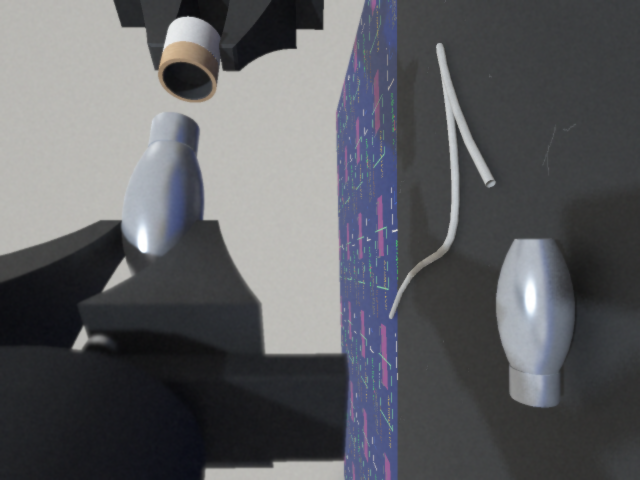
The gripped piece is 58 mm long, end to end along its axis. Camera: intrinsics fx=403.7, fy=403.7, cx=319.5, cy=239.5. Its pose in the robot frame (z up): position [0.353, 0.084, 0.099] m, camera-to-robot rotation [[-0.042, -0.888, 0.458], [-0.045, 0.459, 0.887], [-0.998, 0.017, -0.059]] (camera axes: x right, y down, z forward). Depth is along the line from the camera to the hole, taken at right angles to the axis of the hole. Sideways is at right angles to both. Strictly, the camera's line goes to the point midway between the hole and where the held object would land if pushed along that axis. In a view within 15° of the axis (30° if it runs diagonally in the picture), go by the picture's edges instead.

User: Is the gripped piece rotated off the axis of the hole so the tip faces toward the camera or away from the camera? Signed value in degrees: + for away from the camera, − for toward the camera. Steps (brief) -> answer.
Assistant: If it were straight, the gripped piece would be seen about 51° from end-on
It's seen about 57° from end-on
Its back end leans 57 - 51 = 6° away from the camera, so its tip points toward the camera
=> -6
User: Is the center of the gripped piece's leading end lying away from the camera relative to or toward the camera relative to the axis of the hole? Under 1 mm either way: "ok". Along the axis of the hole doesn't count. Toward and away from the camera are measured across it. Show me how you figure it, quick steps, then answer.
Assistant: Tip at (176, 125), hole at (187, 81)
Gap along the axis ≈ 24.9 mm
Pushed straight in, it lands at (186, 76)
Its miss has a component of 5.0 px toward the camera
Scale that way ≈ 1.88 px/mm
Offset = 5.0 / 1.88 = 2.7 mm
=> Toward
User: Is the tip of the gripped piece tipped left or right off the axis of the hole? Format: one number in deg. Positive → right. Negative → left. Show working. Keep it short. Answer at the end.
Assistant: Tip at (176, 125)
30 mm back along its center line: (166, 200)
If it were straight, that would be at (163, 195)
The difference has a component of 3.5 px right
At about 3.21 px/mm, that's 3.5 / 3.21 = 1.1 mm
Its back end leans asin(1.1 / 30) = 2° that way, so its tip points left
=> -2
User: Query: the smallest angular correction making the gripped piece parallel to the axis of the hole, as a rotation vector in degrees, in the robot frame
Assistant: [0, 0, 7]
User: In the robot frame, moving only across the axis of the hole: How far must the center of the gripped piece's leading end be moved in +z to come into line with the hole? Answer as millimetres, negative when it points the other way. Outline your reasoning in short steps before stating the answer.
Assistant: Move right ≈ 1.0 mm, along [-0.02, 0.36, -0.93]
Move away from the camera ≈ 2.7 mm, along [0.03, 0.93, 0.36]
z: 1.0 × -0.93 + 2.7 × 0.36 = 0.0 mm
=> 0.0
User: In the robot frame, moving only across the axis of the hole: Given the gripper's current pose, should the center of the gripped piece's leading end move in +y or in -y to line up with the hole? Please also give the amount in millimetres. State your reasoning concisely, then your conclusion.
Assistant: Move right ≈ 1.0 mm, along [-0.02, 0.36, -0.93]
Move away from the camera ≈ 2.7 mm, along [0.03, 0.93, 0.36]
y: 1.0 × 0.36 + 2.7 × 0.93 = 2.9 mm
=> 2.9 mm +y
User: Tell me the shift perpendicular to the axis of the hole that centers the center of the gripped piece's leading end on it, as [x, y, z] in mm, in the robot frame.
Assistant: [0.1, 2.8, 0.0]
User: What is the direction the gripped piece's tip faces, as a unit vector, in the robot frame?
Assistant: [0.99, -0.14, -0.04]
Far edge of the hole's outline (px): (184, 97)
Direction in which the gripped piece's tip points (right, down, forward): [0.00, -0.94, 0.33]
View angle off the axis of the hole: 45 degrees
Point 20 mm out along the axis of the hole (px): (180, 120)
